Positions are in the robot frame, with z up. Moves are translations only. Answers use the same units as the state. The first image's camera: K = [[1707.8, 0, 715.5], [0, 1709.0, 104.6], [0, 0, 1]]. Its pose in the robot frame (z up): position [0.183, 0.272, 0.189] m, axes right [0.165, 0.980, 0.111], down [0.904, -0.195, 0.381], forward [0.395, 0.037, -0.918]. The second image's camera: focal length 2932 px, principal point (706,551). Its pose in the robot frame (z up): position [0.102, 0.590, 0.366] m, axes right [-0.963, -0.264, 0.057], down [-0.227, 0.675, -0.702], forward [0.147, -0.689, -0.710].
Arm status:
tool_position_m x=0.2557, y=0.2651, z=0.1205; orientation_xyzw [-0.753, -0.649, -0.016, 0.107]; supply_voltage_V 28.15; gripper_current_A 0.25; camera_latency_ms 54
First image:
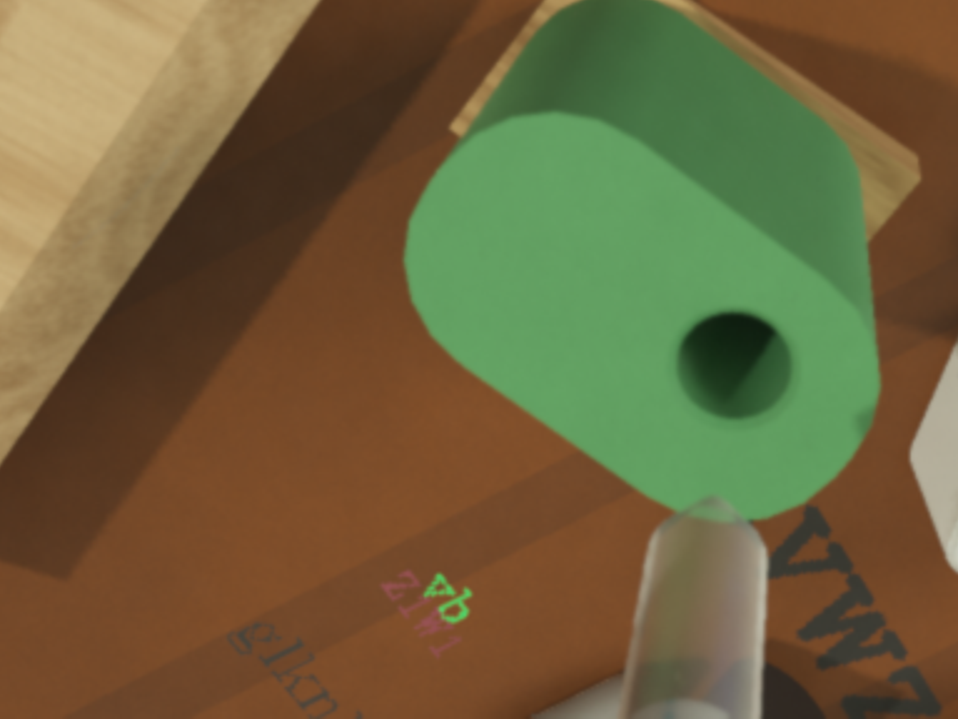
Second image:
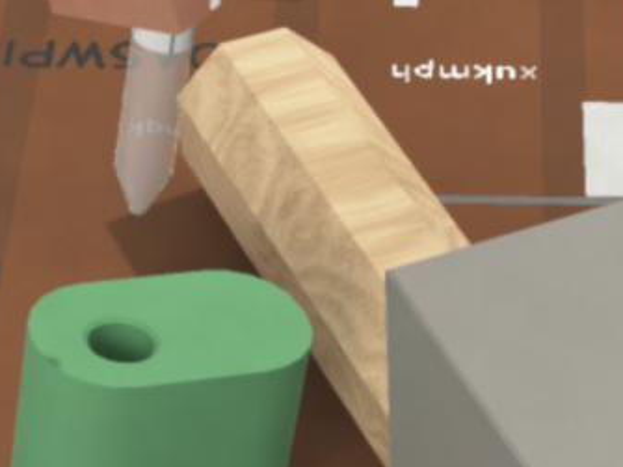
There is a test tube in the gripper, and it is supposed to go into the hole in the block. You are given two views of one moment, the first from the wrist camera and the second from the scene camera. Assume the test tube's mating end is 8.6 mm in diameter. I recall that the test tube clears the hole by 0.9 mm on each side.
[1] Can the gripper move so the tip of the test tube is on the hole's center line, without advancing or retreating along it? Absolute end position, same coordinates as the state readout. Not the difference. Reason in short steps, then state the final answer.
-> Now at x=0.2557, y=0.2651, z=0.1205
Move by x=-0.0006, y=0.0006, z=0.0000
x: 0.2557 - 0.0006 = 0.2551
y: 0.2651 + 0.0006 = 0.2657
z: 0.1205 + 0.0000 = 0.1205
Final answer: x=0.2551, y=0.2657, z=0.1205
